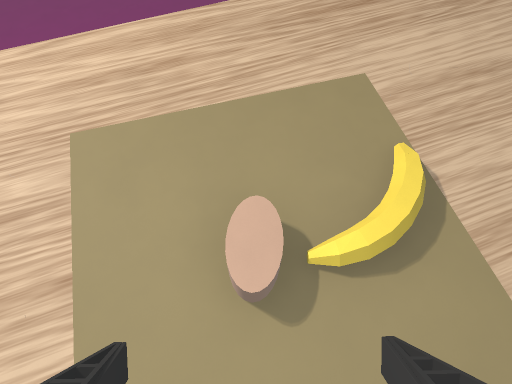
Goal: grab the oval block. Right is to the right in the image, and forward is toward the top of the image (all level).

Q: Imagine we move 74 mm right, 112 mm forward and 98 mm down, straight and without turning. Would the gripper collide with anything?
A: Yes

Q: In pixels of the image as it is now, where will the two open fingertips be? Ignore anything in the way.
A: (284, 216) and (409, 214)
